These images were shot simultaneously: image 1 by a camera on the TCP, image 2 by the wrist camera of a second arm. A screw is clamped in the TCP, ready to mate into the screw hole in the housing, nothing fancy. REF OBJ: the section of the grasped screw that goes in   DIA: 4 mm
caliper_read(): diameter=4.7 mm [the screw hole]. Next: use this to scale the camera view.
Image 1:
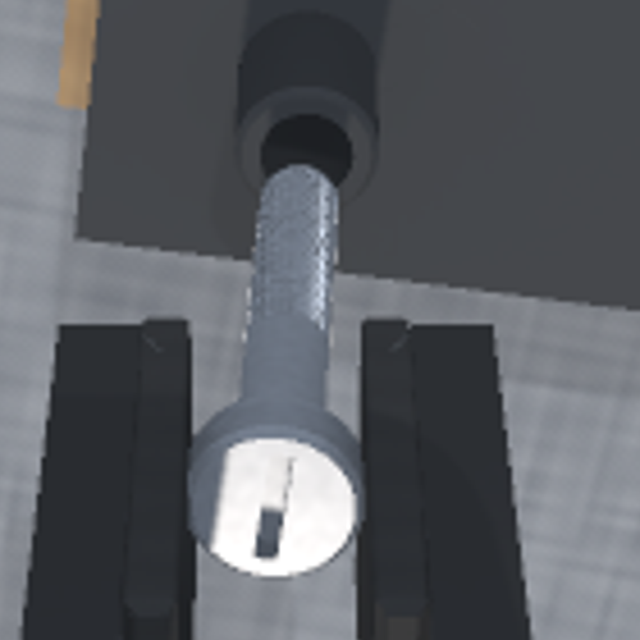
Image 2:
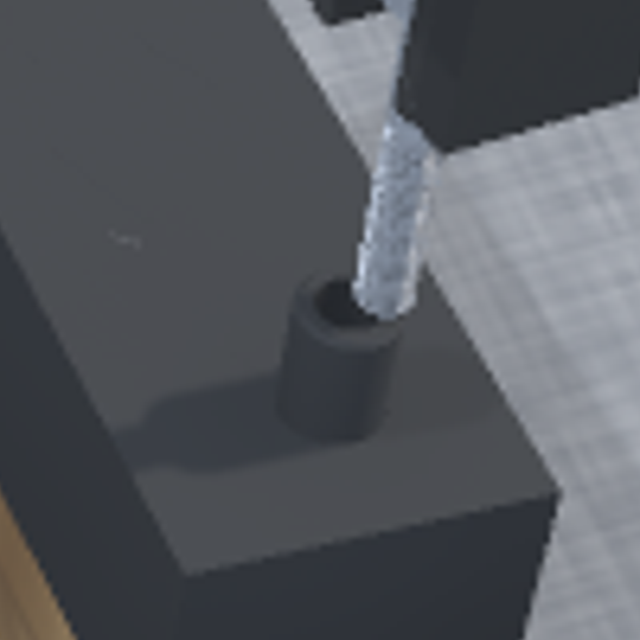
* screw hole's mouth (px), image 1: [306, 156]
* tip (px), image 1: [299, 199]
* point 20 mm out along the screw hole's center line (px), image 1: [304, 369]
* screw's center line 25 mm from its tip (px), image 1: [277, 459]
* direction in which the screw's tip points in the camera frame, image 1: [0.05, -0.56, 0.83]
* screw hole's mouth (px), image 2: [350, 304]
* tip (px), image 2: [384, 295]
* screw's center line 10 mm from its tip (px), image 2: [405, 183]
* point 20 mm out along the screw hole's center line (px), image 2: [398, 64]
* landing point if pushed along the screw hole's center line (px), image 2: [383, 298]
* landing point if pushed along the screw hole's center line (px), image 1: [299, 197]
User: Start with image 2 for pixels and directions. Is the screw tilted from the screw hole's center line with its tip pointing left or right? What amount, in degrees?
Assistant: right, 0.8 degrees
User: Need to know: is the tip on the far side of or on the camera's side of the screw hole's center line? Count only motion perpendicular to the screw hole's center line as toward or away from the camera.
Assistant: far side
